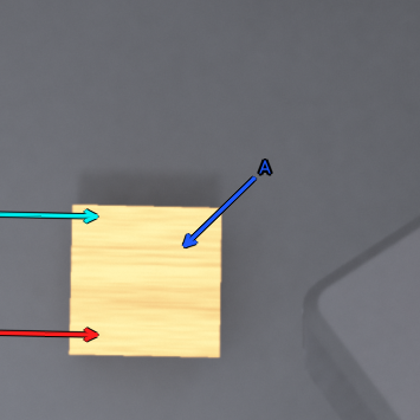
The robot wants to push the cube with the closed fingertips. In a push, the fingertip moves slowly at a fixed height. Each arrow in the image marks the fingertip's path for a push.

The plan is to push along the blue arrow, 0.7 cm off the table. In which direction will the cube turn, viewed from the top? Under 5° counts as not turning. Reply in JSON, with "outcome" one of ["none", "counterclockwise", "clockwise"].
{"outcome": "none"}
